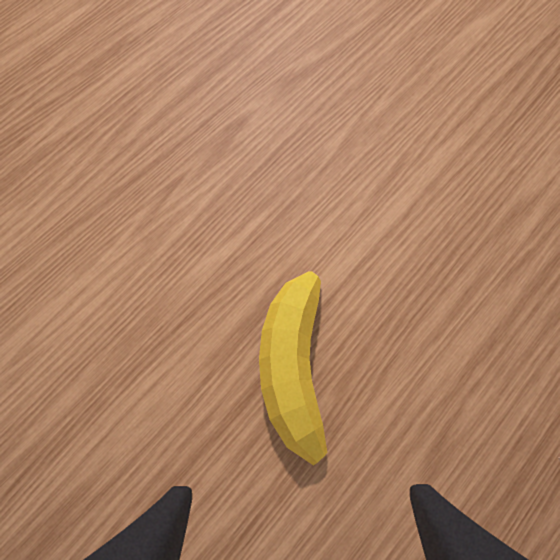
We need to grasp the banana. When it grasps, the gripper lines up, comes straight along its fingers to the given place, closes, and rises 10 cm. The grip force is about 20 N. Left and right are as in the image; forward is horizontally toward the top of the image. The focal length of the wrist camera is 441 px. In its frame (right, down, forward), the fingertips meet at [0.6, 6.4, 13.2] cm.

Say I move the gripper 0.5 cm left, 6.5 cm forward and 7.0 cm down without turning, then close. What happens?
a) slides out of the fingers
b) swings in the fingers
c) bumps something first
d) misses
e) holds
d
